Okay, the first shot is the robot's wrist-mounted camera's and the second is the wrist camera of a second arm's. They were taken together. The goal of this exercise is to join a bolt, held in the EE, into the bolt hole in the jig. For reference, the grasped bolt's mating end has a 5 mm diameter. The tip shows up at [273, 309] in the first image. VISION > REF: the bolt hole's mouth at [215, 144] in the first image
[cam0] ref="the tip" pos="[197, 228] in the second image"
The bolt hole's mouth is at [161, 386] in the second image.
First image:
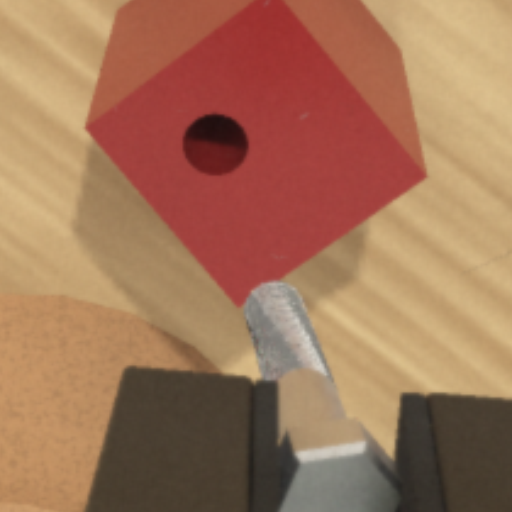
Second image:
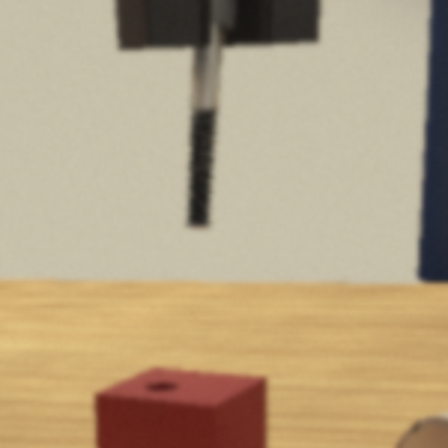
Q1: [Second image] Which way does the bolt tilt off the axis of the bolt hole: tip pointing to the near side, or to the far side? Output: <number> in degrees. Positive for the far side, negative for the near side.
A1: -6.8
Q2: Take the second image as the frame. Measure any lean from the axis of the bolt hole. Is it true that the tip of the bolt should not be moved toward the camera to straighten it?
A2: Yes
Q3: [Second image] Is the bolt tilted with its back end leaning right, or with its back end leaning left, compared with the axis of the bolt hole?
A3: Right
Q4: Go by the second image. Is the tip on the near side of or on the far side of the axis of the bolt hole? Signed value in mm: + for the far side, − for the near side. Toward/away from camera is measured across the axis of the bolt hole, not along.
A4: -1.5
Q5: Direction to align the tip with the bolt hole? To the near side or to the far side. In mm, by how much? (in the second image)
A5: Far side, 1.5 mm
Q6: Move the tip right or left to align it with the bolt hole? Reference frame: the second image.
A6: Left
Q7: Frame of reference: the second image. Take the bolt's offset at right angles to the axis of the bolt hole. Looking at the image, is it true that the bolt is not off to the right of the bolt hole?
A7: No
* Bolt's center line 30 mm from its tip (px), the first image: [326, 468]
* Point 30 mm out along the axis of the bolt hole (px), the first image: [204, 274]
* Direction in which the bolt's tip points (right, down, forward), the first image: [0.01, -0.26, 0.97]
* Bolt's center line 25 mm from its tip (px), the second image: [206, 67]
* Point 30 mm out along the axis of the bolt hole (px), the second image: [157, 211]
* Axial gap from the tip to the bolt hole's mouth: 27.2 mm
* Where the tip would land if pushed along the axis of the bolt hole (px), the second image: [199, 387]
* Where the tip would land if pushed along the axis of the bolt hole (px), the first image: [273, 186]
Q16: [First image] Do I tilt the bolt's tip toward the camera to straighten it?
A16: Yes.
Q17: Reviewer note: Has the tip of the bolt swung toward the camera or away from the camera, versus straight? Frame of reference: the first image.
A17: The tip has swung 4.7° away from the camera.
